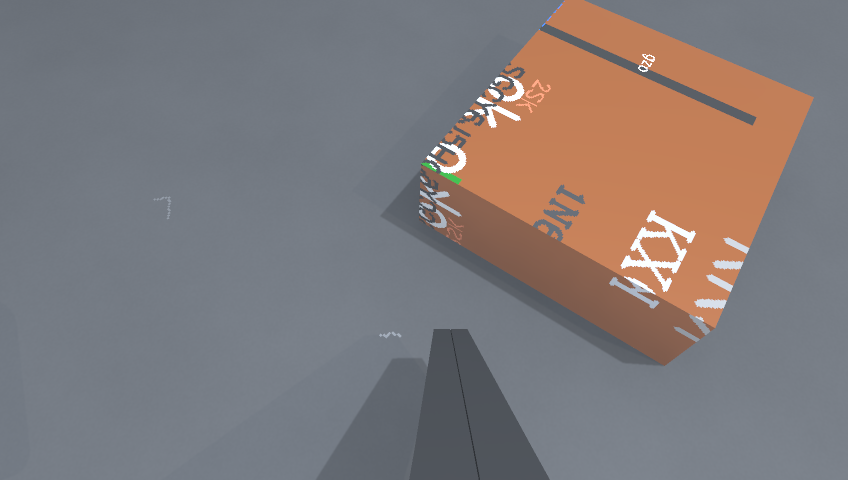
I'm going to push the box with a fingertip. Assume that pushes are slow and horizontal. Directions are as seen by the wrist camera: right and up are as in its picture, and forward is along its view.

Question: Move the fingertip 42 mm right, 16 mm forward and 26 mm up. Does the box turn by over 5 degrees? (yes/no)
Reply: yes

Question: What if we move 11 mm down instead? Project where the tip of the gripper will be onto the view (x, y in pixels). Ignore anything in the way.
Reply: (449, 401)

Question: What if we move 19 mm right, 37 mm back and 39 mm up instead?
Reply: (579, 159)
